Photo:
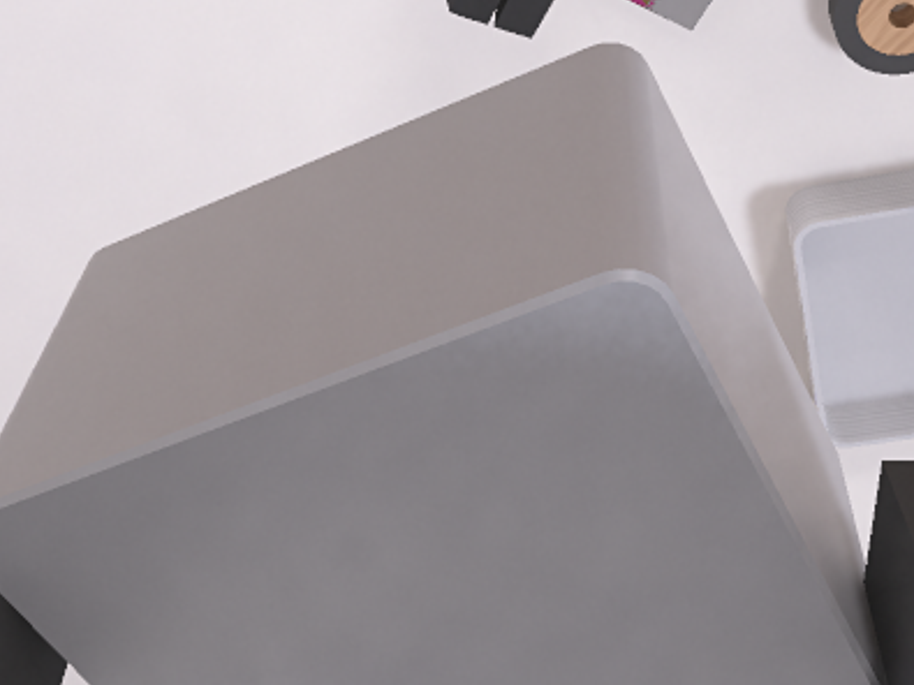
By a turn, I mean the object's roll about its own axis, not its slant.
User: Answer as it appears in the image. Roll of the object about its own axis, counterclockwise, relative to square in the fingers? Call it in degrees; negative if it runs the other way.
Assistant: 25
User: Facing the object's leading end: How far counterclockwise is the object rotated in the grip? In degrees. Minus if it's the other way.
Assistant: -25
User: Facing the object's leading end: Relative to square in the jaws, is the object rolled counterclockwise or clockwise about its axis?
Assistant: Clockwise
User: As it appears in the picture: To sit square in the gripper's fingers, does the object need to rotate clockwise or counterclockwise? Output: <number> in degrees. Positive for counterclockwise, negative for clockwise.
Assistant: -25
